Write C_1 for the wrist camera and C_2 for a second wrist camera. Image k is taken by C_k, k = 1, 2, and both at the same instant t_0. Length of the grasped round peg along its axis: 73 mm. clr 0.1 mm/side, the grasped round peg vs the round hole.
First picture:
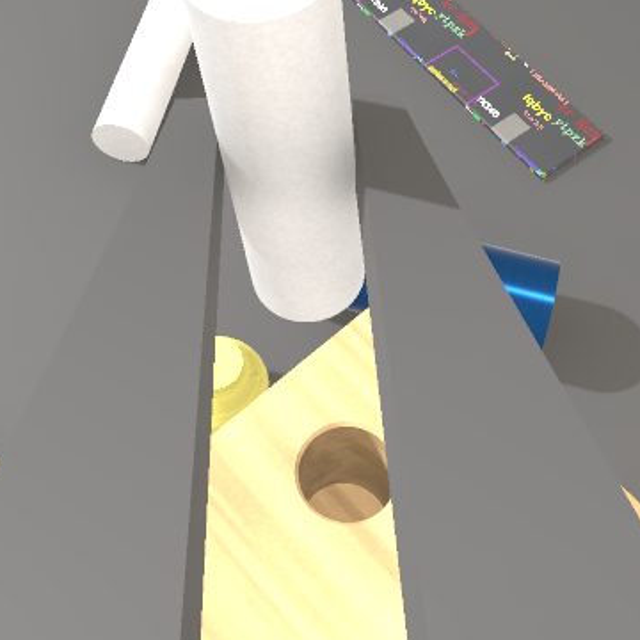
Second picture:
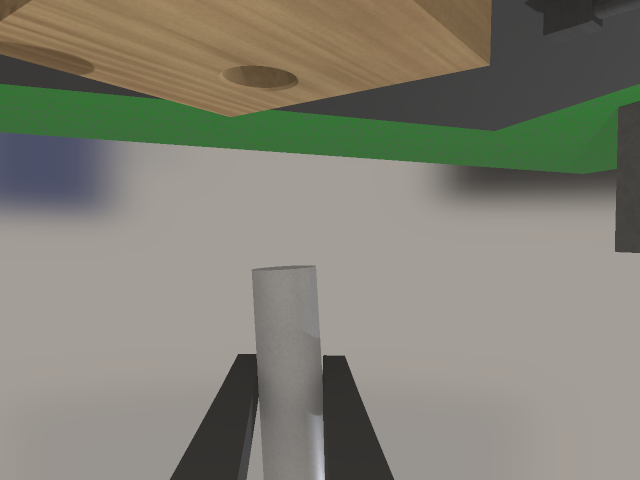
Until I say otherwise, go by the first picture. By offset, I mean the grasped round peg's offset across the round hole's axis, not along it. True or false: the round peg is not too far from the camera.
False

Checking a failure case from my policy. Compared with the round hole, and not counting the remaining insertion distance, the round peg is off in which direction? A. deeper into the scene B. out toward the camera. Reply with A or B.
A

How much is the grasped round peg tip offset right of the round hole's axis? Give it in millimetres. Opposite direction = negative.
-8.0

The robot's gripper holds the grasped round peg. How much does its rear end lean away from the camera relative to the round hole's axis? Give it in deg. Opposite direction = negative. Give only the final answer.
-1
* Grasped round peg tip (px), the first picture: (308, 271)
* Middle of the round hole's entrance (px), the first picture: (347, 471)
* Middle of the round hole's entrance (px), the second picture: (259, 79)
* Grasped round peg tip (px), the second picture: (283, 267)
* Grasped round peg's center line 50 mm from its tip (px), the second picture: (293, 434)
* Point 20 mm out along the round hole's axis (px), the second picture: (257, 154)
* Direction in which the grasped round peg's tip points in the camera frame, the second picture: [-0.06, -1.00, 0.00]
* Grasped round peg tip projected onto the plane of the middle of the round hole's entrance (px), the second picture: (287, 97)
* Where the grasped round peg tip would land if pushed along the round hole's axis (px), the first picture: (309, 397)

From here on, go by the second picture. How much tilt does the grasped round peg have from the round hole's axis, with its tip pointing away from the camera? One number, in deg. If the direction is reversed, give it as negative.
1

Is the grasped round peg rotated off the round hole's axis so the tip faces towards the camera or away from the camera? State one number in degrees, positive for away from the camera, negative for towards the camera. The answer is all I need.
1

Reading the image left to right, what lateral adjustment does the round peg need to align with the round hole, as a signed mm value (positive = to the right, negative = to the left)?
-8.1 mm

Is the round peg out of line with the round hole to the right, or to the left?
right

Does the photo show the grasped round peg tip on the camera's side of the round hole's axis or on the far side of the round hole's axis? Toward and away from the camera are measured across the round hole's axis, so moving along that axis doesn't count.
Far side

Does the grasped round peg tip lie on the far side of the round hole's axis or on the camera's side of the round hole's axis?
Far side
